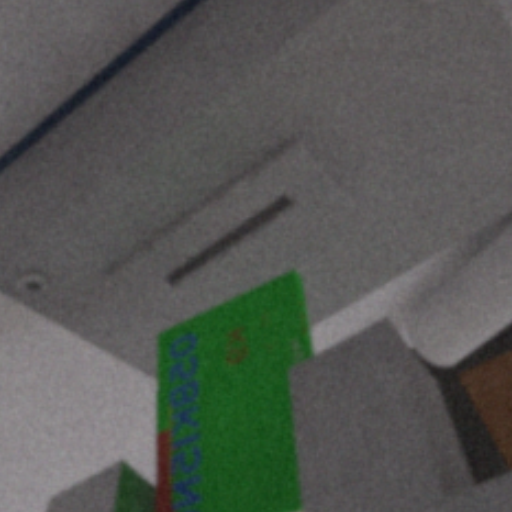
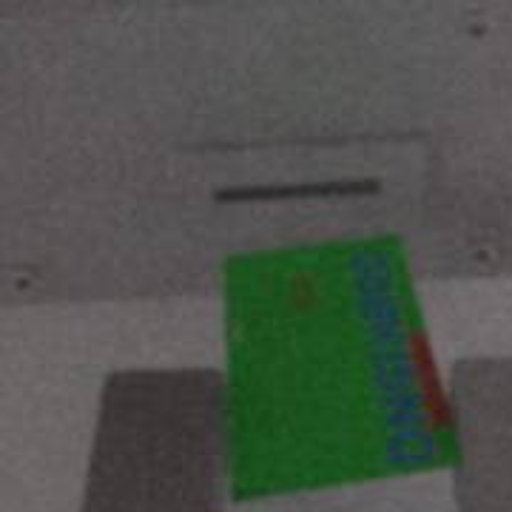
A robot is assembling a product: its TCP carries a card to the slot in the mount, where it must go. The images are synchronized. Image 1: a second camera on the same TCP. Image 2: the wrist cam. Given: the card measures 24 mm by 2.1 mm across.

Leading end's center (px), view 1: (226, 305)
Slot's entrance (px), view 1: (226, 244)
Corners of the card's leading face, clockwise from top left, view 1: (156, 332), (293, 268), (301, 275), (165, 338)
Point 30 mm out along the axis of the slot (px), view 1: (263, 408)
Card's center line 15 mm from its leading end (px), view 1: (232, 397)
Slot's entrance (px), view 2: (297, 193)
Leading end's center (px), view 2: (311, 249)
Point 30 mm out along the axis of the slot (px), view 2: (291, 371)
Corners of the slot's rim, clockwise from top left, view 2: (214, 191), (379, 181), (380, 195), (216, 205)
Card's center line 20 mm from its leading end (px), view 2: (331, 376)
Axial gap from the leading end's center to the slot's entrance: 11 mm
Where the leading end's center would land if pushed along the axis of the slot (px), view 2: (312, 193)
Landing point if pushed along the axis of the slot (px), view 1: (214, 251)
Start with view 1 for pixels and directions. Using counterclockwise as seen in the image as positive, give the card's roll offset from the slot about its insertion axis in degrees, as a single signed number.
-2
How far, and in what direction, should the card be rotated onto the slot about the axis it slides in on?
2 degrees counterclockwise
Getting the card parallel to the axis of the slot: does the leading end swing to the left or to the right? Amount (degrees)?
6 deg left
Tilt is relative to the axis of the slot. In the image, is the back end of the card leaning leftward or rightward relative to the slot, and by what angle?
Leftward, 6°
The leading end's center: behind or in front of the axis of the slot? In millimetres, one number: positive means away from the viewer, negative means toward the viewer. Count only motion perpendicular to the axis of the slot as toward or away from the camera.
1
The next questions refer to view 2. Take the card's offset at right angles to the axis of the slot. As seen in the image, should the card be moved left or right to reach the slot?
Left
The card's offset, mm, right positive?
2 mm
